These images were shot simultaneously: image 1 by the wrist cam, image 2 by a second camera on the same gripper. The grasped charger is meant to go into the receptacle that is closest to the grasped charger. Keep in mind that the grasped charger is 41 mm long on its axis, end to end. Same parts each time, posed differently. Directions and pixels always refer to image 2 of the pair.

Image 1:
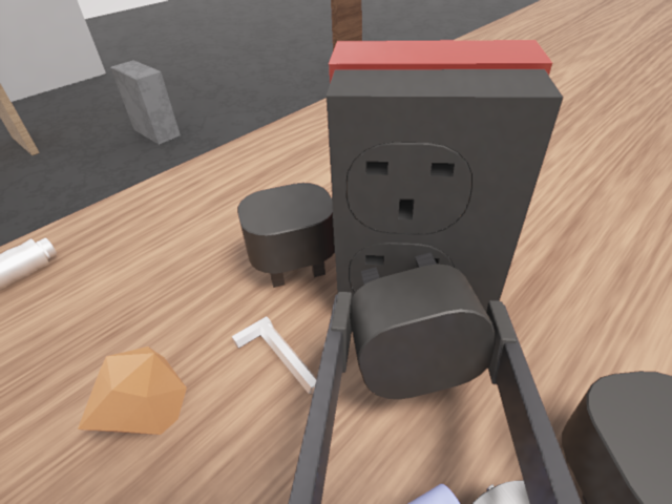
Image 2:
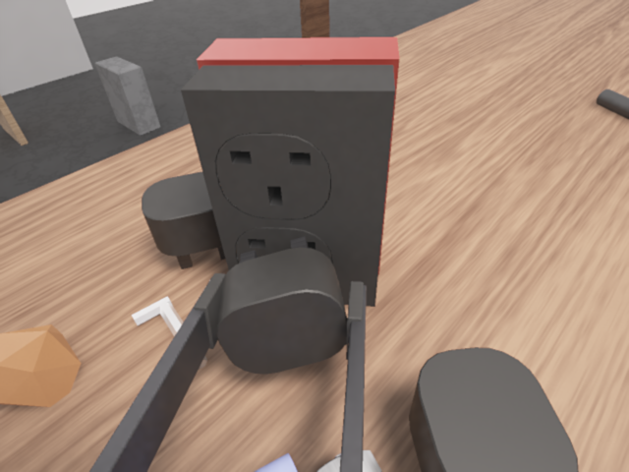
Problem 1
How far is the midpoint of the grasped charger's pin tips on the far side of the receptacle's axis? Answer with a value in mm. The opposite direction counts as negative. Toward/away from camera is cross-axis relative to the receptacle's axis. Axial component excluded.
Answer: -2.0
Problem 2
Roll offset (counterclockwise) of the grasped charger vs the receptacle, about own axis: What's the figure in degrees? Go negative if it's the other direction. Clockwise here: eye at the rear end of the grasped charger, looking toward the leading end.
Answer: 12
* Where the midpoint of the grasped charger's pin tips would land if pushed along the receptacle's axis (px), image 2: [282, 256]

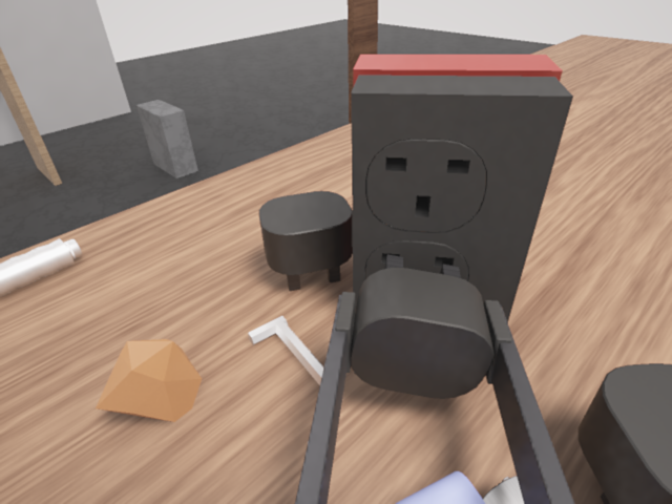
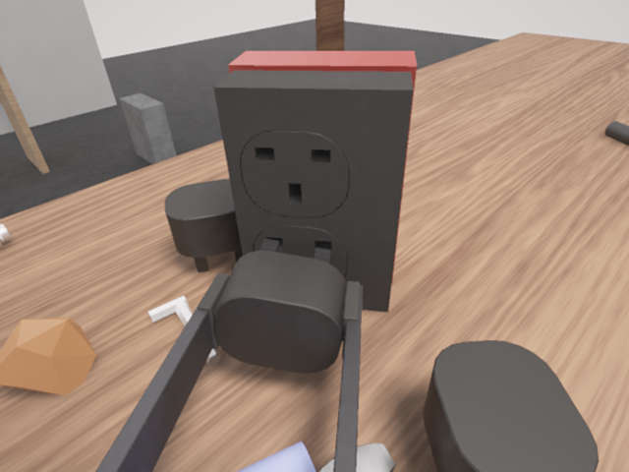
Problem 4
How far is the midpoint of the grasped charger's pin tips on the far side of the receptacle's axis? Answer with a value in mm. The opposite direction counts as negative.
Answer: -5.1
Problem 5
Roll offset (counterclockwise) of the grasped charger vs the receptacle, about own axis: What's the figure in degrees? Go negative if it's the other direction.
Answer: -9
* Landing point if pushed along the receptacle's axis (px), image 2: [298, 251]
